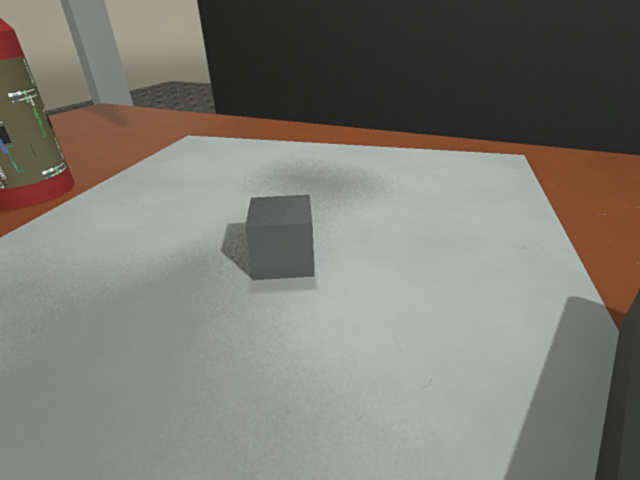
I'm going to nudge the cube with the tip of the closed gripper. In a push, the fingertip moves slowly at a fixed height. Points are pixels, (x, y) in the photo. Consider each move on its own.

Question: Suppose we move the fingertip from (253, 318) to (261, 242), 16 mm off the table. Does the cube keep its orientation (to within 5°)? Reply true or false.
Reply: false

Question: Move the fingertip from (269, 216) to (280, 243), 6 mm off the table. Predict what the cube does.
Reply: It slides along with almost no turn.

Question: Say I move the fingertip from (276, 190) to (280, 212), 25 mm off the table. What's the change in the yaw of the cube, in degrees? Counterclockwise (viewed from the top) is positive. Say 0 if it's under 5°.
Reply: 0

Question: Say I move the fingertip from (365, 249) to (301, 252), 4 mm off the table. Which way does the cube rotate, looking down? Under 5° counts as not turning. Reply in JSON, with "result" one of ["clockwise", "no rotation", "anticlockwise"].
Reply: {"result": "no rotation"}
